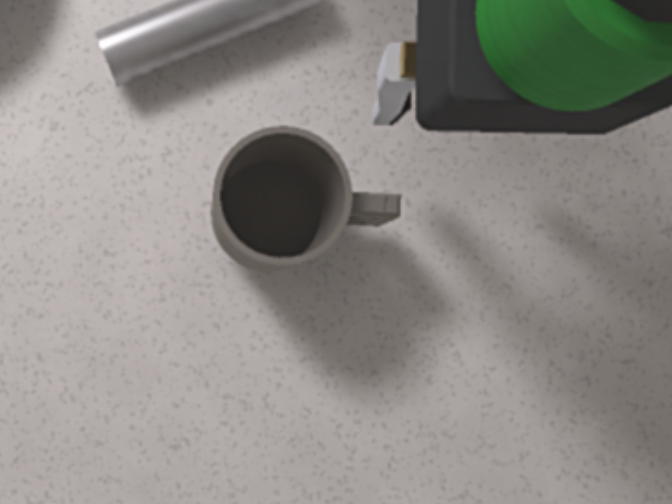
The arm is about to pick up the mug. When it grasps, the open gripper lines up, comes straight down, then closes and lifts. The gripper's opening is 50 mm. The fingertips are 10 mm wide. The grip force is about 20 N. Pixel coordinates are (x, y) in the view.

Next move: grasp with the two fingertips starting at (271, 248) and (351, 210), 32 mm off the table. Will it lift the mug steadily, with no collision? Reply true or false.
false
